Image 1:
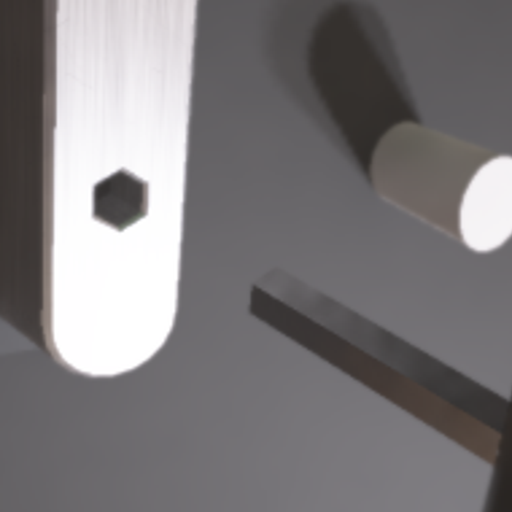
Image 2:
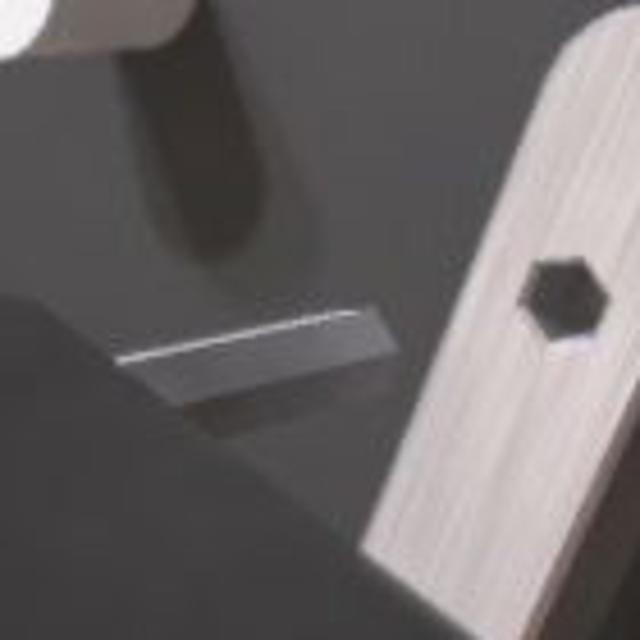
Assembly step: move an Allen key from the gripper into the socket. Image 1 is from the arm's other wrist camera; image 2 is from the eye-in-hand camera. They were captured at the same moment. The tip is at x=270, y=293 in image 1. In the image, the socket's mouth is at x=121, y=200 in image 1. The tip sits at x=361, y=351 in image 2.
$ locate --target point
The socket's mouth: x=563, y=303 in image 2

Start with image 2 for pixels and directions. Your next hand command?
It's lined up and straight, so guide it straight in.
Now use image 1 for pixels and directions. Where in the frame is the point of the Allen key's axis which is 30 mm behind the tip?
x=438, y=394
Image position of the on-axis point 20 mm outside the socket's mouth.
x=202, y=250
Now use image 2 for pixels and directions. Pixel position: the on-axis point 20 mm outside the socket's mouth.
x=454, y=330
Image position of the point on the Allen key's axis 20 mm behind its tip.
x=206, y=389
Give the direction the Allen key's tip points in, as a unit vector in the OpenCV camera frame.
[0.71, -0.14, 0.69]
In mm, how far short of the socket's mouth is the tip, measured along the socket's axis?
34.8 mm
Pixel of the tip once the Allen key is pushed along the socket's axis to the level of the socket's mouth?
x=565, y=302
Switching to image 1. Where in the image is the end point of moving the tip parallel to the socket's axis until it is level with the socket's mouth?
x=120, y=202
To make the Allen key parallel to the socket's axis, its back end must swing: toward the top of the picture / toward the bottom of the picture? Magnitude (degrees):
0°
